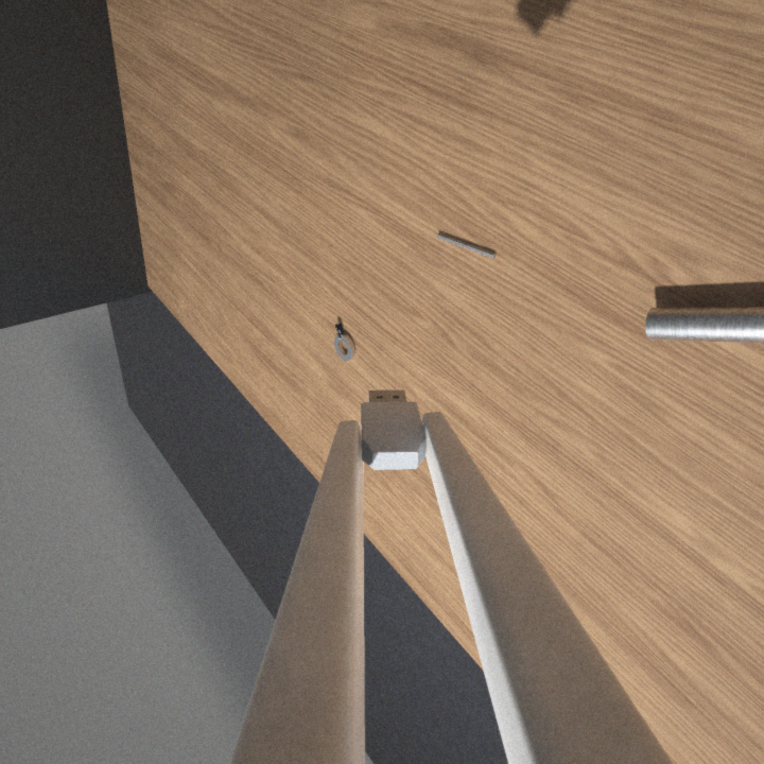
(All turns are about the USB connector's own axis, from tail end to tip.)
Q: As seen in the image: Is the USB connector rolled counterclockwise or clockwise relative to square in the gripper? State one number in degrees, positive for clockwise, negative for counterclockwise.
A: 5
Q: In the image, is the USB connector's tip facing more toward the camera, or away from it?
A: Away
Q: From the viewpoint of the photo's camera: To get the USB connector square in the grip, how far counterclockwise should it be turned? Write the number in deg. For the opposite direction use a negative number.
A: 5
